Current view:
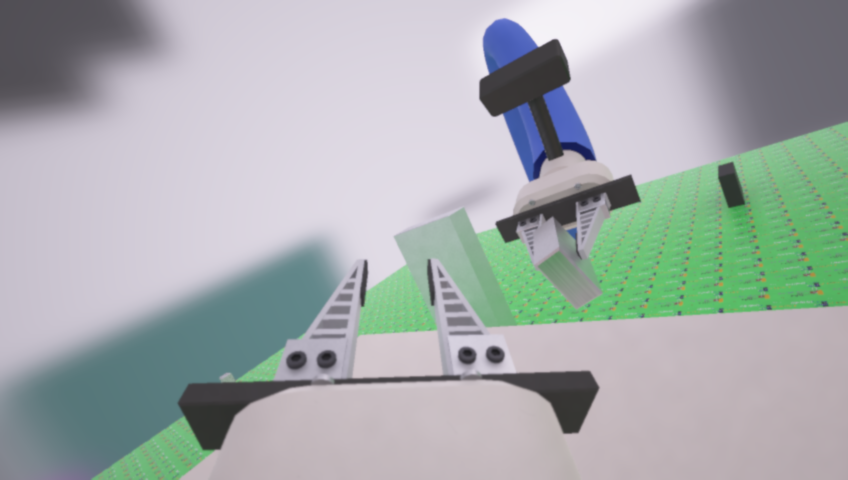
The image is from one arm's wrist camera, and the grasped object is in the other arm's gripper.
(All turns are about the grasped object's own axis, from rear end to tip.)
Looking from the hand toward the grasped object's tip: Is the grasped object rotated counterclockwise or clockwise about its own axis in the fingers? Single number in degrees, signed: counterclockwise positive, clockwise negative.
-19
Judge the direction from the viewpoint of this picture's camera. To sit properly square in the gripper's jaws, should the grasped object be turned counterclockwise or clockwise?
Clockwise
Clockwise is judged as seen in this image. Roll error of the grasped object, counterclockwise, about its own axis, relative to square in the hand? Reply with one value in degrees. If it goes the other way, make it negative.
19
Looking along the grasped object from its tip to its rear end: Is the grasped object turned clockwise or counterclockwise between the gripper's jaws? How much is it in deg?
Counterclockwise, 19°
